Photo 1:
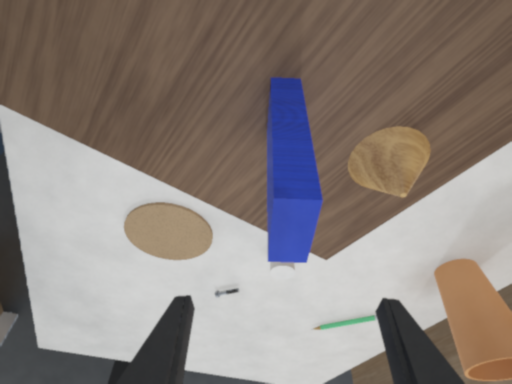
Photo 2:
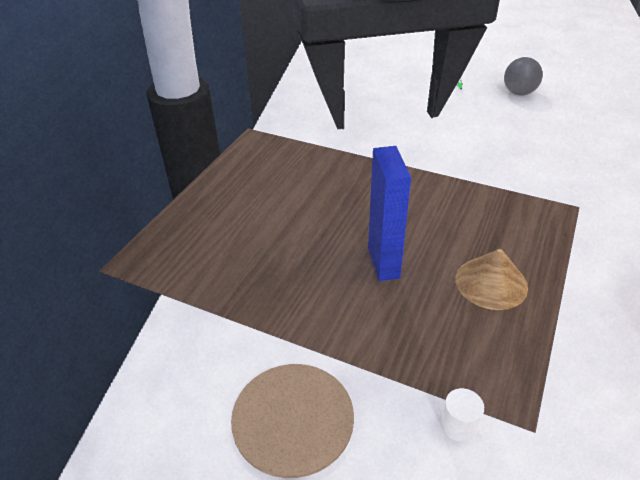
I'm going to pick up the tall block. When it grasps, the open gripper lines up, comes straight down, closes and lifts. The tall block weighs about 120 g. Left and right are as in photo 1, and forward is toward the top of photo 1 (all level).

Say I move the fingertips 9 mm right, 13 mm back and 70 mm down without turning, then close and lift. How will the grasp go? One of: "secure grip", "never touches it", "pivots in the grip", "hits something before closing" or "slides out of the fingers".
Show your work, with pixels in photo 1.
Open fingertips: (231, 198) and (357, 199)
Their height above the table: 90 mm
Way in: clear.
The fingers overlap it by 32 mm from their tips.
Width at the pads: 22 mm
Once gripped, the pads press on it head-on.
Weight: about 120 g
Center of mass: (286, 157), 8 mm horizontally from the middle of where it's gripped
The pads can hold that.
Answer: secure grip
